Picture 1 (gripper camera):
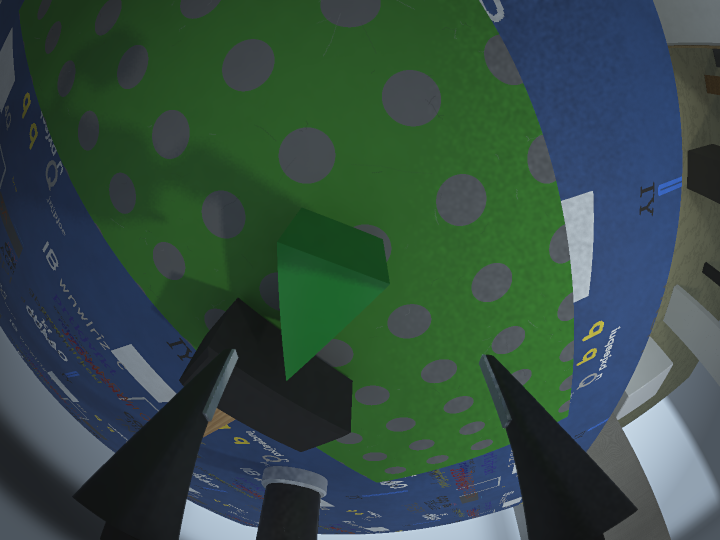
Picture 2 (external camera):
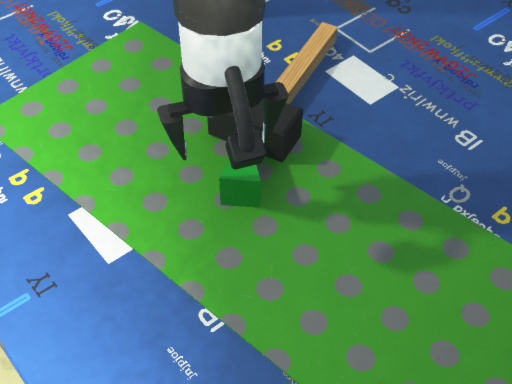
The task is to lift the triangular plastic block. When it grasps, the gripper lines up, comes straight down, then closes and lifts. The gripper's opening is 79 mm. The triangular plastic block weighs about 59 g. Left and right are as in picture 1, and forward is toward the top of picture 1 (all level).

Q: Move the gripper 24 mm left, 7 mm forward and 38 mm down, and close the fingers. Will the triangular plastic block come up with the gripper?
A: Yes.
